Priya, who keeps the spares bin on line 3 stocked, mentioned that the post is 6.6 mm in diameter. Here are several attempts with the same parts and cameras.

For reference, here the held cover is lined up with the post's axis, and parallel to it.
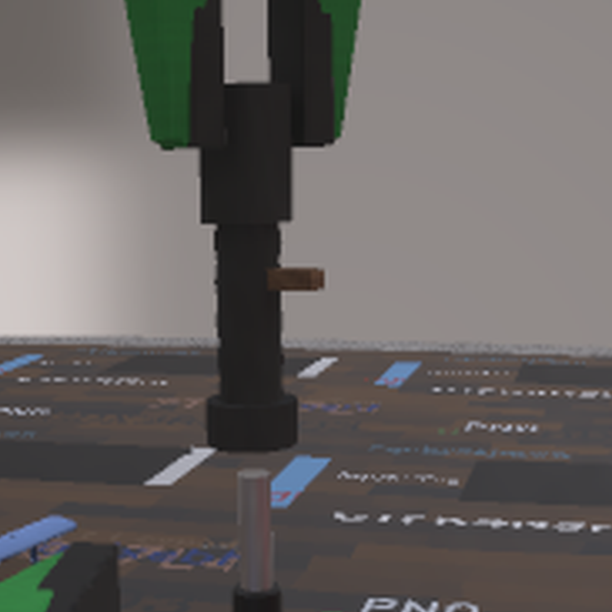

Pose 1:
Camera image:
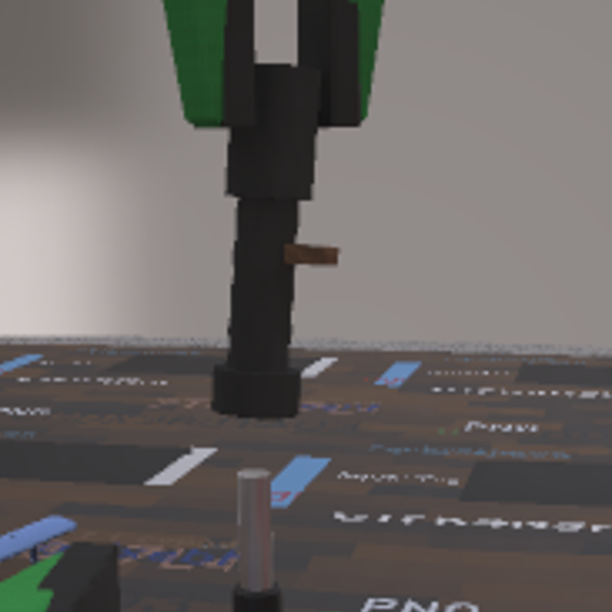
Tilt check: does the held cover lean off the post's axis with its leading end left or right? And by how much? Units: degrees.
left, 5 deg

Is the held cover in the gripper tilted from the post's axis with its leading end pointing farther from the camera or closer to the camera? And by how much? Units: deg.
closer, 3 deg

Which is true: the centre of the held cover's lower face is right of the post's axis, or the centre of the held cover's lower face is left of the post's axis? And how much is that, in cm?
right, 0.07 cm
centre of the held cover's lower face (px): (255, 412)
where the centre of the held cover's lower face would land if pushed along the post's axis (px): (256, 461)
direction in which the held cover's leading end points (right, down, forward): [-0.07, 0.98, 0.17]
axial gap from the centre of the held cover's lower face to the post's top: 1.03 cm

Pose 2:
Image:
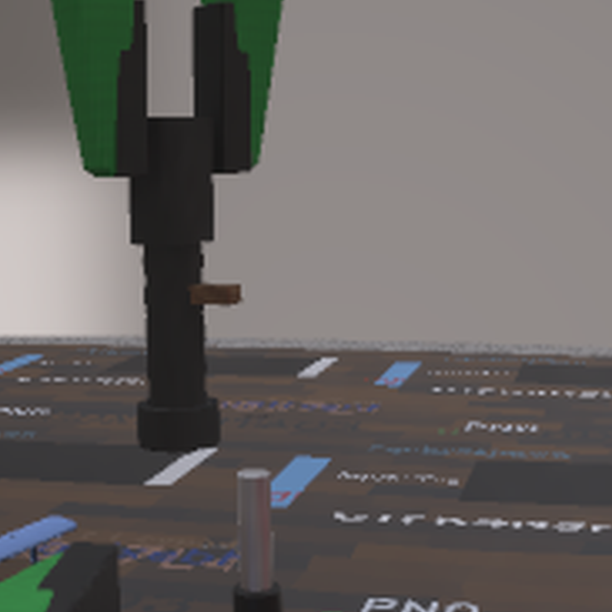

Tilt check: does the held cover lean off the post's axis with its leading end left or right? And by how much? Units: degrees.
0 deg

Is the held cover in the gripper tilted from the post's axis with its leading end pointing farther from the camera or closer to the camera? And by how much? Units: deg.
0 deg

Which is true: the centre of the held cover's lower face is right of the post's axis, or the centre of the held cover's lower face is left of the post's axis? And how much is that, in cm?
left, 1.50 cm
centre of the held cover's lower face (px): (179, 443)
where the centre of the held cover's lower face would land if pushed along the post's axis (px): (179, 446)
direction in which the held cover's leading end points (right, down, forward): [0.01, 0.97, 0.22]
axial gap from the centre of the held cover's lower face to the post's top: 0.09 cm

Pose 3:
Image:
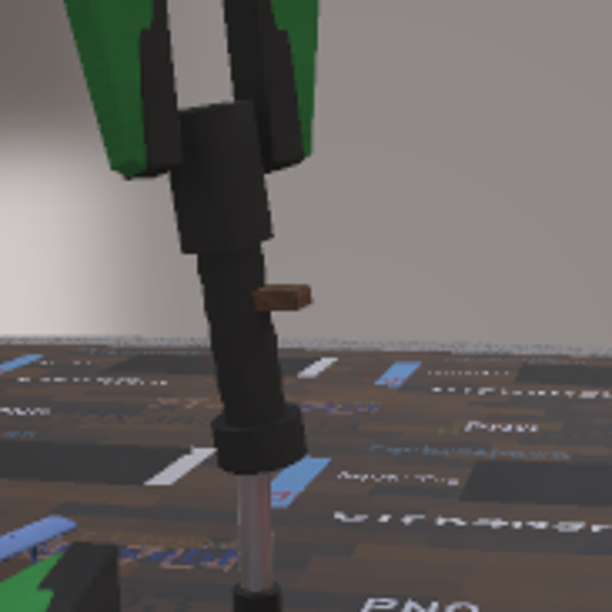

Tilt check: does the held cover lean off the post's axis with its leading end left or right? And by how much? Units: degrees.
right, 8 deg

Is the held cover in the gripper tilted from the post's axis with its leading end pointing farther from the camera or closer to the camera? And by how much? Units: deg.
farther, 5 deg

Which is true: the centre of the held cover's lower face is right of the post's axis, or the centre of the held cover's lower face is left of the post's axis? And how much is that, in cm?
right, 0.20 cm
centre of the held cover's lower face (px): (262, 458)
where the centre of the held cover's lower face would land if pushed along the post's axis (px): (263, 472)
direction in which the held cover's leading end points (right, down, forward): [0.14, 0.94, 0.32]
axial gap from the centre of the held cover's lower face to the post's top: 0.27 cm

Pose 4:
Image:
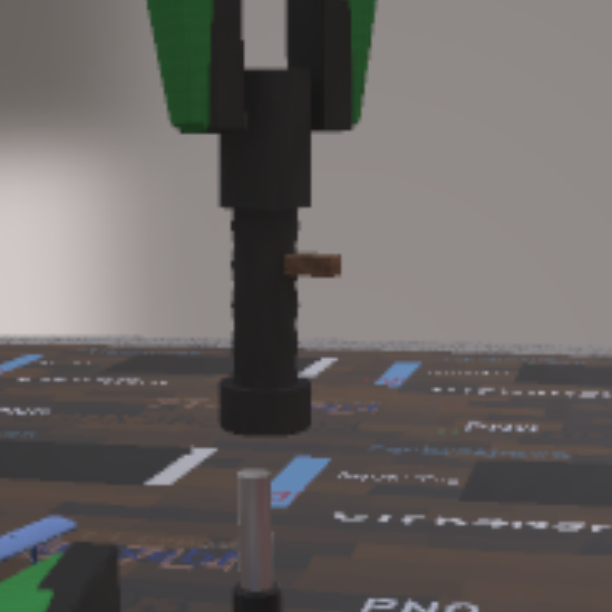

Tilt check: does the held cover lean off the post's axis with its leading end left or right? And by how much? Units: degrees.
left, 1 deg

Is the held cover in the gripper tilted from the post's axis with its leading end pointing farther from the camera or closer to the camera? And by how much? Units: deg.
farther, 2 deg

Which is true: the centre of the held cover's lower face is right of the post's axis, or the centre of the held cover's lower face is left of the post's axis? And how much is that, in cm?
right, 0.26 cm
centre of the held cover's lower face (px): (265, 425)
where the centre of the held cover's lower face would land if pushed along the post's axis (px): (266, 470)
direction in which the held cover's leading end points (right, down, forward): [-0.01, 0.97, 0.26]
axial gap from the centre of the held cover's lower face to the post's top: 0.91 cm

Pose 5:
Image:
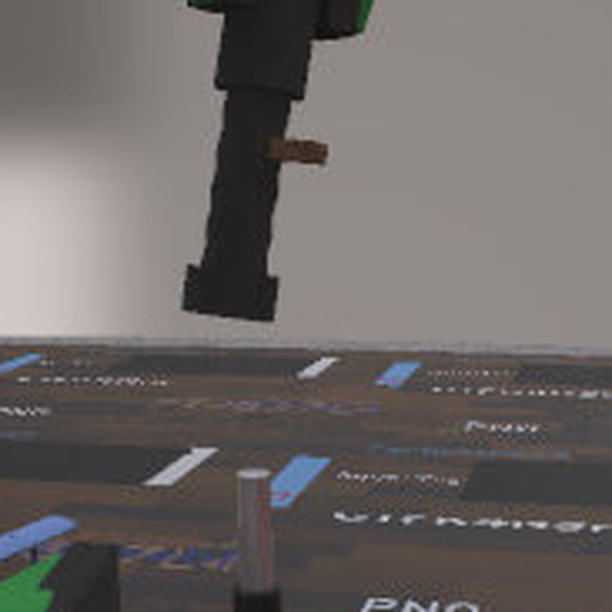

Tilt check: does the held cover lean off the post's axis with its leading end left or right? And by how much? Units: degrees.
left, 9 deg

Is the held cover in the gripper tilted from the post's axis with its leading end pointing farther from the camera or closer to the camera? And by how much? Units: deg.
closer, 6 deg

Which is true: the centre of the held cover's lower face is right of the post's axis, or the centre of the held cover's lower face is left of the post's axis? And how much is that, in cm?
left, 0.42 cm
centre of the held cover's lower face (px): (227, 316)
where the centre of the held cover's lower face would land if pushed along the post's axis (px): (231, 476)
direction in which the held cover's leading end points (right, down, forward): [-0.14, 0.98, 0.11]
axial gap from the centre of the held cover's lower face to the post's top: 3.16 cm

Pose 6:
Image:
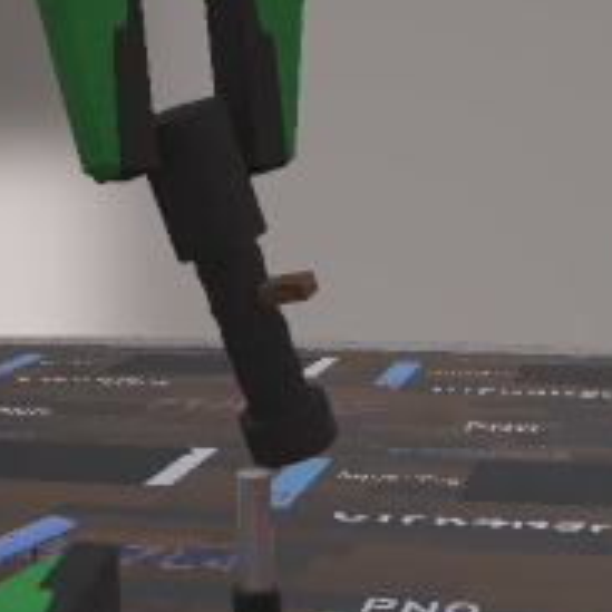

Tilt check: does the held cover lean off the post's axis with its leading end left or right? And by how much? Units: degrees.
right, 18 deg

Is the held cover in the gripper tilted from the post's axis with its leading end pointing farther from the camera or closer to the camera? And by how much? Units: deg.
farther, 11 deg

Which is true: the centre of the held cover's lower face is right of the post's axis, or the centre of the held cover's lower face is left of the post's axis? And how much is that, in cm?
right, 0.85 cm
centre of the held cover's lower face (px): (295, 445)
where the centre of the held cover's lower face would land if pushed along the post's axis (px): (296, 470)
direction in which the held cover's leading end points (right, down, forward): [0.30, 0.86, 0.40]
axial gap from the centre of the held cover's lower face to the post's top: 0.53 cm

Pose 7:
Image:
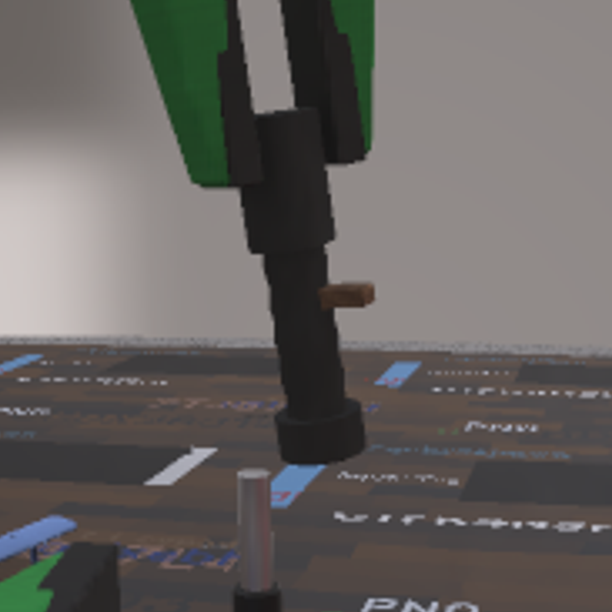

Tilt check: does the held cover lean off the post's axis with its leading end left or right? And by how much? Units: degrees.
right, 7 deg

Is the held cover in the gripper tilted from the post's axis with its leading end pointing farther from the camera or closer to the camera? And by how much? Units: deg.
farther, 5 deg

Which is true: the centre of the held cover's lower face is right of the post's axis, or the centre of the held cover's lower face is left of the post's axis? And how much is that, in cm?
right, 1.43 cm
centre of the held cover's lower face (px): (323, 451)
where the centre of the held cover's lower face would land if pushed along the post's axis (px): (323, 458)
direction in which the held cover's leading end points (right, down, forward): [0.14, 0.94, 0.30]
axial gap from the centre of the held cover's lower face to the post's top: 0.15 cm
